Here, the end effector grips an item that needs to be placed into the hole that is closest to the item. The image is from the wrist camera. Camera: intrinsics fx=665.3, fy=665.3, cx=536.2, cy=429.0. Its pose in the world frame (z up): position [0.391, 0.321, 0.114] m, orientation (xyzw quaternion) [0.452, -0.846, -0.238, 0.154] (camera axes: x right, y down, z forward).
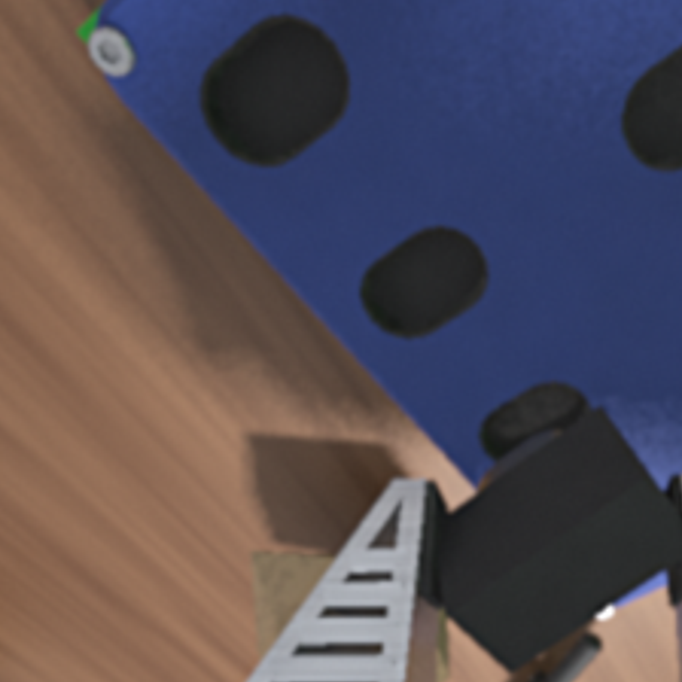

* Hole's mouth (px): [535, 426]
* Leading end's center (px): [534, 477]
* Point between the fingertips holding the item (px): [553, 489]
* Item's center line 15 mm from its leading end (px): [554, 525]
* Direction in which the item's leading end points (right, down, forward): [-0.21, -0.44, 0.87]
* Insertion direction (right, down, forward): [-0.05, -0.54, 0.84]
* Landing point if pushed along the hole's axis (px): [529, 418]
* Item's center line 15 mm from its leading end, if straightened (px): [538, 534]

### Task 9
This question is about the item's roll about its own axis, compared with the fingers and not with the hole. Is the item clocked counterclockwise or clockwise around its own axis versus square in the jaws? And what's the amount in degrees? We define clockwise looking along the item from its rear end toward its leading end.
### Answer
32 deg counterclockwise

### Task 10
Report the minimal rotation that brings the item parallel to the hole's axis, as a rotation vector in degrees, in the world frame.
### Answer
[-11, 0, 0]

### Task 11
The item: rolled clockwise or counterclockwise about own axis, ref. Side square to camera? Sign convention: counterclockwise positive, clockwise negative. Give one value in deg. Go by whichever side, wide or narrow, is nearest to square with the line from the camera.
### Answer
15

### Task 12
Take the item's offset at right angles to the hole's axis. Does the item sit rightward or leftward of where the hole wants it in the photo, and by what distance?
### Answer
Leftward, 1.0 mm

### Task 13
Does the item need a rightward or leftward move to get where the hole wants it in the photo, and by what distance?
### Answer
Rightward, 1.0 mm

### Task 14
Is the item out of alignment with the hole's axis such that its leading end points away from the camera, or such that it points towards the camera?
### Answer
Away

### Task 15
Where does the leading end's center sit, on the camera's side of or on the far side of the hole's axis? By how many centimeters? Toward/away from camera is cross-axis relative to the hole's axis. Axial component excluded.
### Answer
0.22 cm to the camera's side

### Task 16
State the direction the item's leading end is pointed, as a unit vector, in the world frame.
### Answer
[0.00, 0.20, -0.98]

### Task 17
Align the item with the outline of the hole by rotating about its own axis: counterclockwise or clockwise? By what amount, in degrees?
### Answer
0 deg

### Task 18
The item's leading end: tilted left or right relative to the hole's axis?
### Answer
Left

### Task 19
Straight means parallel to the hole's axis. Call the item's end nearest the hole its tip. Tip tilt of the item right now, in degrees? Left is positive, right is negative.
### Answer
+10°
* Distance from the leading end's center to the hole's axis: 0.24 cm
